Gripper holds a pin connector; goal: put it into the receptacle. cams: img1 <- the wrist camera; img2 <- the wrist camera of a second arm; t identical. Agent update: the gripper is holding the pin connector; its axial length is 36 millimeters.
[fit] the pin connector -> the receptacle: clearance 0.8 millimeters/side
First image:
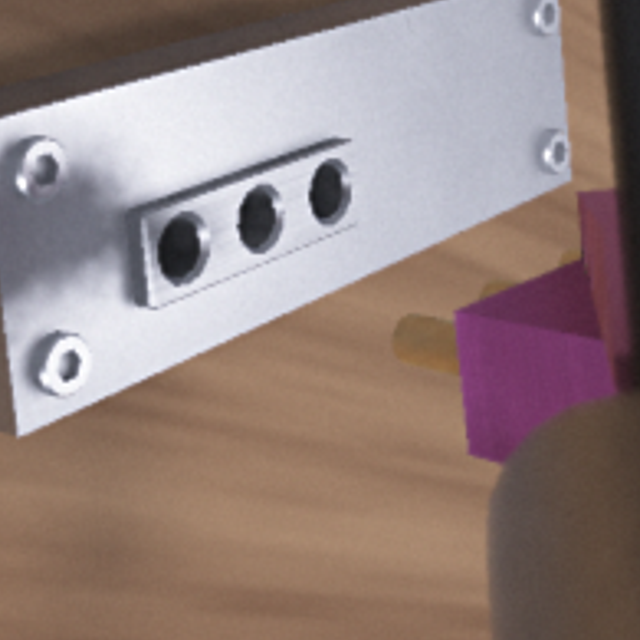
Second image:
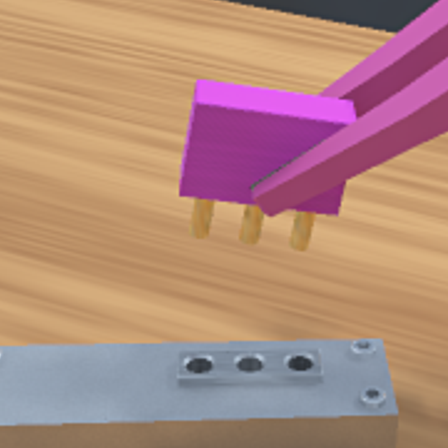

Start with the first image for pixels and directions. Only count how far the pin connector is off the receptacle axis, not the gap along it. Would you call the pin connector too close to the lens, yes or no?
No

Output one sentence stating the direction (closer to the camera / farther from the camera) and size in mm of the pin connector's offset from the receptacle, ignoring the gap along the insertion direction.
The pin connector is 3.1 mm farther from the camera.

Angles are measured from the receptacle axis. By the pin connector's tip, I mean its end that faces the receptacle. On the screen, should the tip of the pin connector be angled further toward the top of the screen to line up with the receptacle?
No

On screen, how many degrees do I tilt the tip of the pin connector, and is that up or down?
2°, down

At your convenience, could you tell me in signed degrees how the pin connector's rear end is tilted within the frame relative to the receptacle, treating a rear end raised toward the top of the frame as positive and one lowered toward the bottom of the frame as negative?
-2°

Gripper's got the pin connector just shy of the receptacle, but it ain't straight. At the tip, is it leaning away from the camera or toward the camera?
Away

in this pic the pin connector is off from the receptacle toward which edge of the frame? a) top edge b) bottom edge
b

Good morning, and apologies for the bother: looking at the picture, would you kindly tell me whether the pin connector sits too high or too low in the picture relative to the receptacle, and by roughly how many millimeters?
Too low, by 5.4 mm

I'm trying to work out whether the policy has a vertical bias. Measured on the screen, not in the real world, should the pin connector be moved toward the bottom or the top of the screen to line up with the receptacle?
Top
